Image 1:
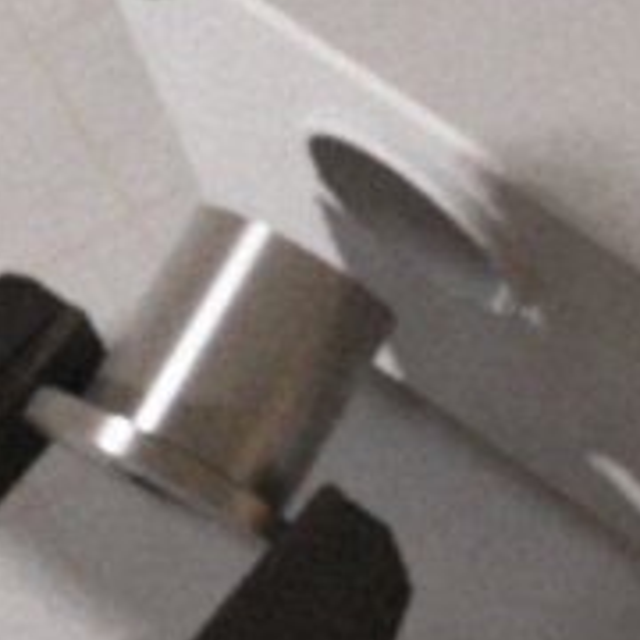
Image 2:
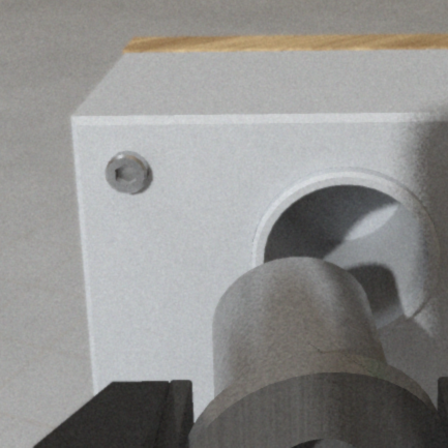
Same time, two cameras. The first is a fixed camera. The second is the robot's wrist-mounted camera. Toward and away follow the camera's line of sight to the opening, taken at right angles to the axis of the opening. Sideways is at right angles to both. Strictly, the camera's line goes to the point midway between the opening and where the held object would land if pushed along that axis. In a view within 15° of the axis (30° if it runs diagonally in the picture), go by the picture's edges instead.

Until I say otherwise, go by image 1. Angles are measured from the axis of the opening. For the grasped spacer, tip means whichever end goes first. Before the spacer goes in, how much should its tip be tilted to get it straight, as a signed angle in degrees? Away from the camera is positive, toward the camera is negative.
+4°
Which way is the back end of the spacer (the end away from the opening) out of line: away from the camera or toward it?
Away from the camera
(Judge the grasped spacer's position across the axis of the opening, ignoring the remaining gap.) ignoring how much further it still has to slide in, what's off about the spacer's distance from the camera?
it's too far
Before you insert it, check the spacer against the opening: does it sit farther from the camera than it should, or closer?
Farther
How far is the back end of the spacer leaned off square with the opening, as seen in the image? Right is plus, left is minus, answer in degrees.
10°
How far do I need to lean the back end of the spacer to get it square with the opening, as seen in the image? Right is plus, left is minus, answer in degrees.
-10°
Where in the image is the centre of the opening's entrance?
(407, 221)
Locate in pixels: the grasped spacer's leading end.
(297, 264)
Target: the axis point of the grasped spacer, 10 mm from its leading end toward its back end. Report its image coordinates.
(221, 392)
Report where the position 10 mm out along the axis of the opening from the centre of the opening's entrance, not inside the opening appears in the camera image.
(310, 334)
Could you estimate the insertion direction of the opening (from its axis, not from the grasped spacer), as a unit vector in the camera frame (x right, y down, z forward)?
[0.58, -0.76, 0.29]
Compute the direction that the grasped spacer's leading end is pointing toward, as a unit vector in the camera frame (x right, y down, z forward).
[0.47, -0.86, 0.19]
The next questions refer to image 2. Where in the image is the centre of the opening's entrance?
(346, 261)
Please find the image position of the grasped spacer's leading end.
(292, 323)
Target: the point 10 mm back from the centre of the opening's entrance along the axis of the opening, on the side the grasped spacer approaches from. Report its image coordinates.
(350, 315)
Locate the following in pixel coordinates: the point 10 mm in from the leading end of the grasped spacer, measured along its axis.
(305, 402)
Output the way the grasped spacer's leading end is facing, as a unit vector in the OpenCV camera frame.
[-0.13, -0.37, 0.92]
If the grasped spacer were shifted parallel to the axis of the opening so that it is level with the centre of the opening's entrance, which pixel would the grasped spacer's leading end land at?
(293, 292)
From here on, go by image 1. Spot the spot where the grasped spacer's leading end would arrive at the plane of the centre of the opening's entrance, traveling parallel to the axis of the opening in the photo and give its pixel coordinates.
(352, 201)
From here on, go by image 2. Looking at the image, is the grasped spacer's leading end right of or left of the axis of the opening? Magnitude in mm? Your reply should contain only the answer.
5 mm left
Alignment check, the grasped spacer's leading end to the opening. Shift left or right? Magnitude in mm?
5 mm right
